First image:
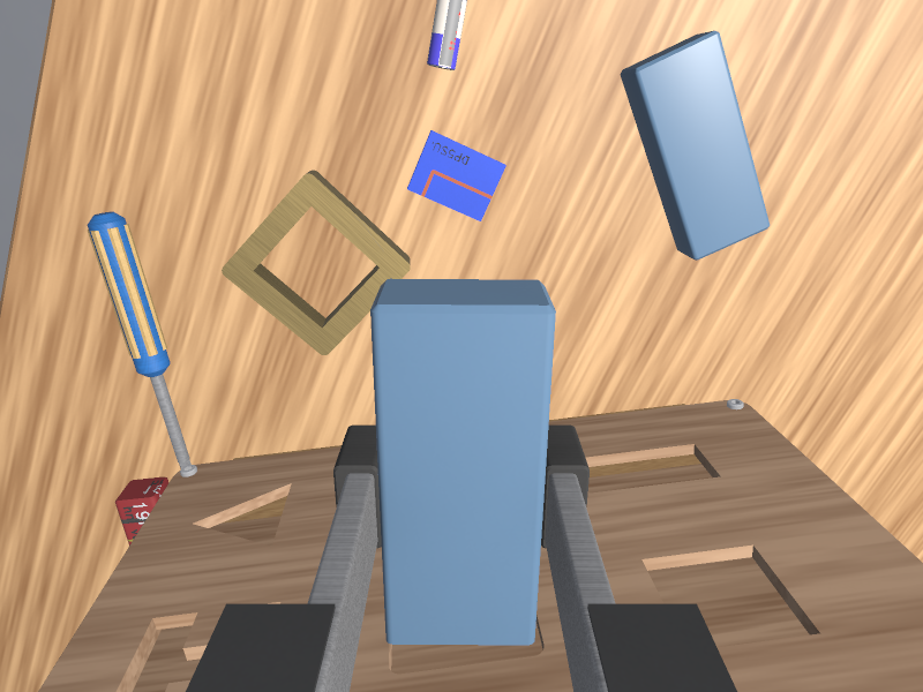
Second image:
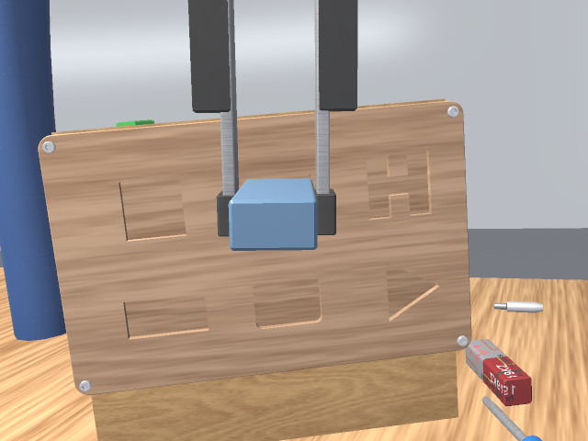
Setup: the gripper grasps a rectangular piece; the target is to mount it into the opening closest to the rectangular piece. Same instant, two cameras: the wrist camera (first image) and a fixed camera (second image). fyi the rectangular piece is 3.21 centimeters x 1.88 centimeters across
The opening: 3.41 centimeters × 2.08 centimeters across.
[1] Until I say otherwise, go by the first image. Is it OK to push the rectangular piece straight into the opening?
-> No. Swing the rectangular piece's rear end 6° left, pivoting on its tip. Roll it 4° counterclockwise, as seen from its rear end. Then push it straight in.
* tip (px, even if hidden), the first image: (460, 615)
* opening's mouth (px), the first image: (463, 627)
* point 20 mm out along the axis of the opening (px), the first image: (455, 557)
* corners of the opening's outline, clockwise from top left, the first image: (391, 603), (529, 585), (546, 654), (388, 675)
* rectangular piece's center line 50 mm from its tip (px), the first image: (462, 419)
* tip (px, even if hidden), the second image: (279, 197)
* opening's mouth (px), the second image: (278, 197)
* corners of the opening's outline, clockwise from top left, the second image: (241, 179), (310, 172), (314, 214), (245, 221)
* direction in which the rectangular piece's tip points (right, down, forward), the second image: [0.01, -0.17, 0.99]
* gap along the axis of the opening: 4 mm
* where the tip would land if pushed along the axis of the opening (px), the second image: (278, 196)
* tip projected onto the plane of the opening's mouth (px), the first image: (462, 628)
